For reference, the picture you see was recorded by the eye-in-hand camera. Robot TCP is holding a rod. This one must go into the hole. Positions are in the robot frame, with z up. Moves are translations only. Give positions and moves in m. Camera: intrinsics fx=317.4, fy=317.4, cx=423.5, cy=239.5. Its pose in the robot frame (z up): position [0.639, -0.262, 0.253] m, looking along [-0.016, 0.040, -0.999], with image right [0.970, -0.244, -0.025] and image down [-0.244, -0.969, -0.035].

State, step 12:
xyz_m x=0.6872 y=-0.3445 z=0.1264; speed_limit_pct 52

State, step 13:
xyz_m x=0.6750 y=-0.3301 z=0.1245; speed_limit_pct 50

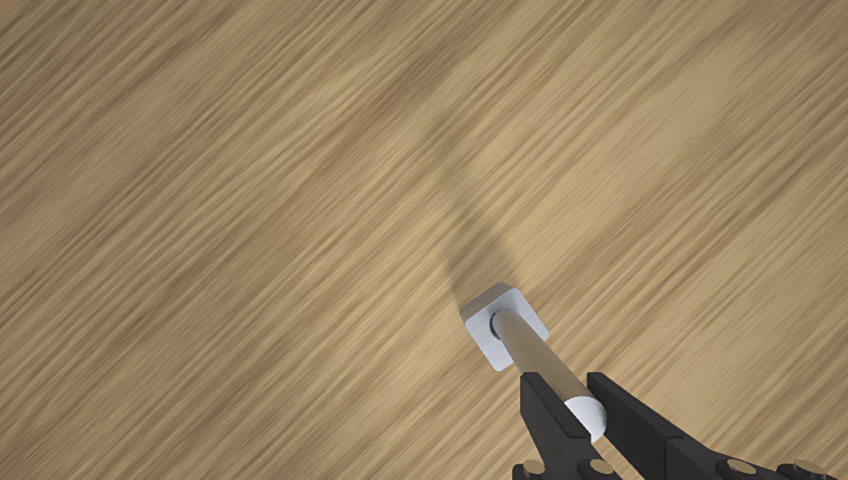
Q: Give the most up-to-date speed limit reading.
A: 50%

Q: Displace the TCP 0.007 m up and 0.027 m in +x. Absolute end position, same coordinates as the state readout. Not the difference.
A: x=0.7020 y=-0.3301 z=0.1315

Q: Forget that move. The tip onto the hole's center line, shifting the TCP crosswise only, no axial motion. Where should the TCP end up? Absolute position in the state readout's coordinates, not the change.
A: x=0.6739 y=-0.3323 z=0.1245

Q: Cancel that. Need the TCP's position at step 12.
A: x=0.6872 y=-0.3445 z=0.1264
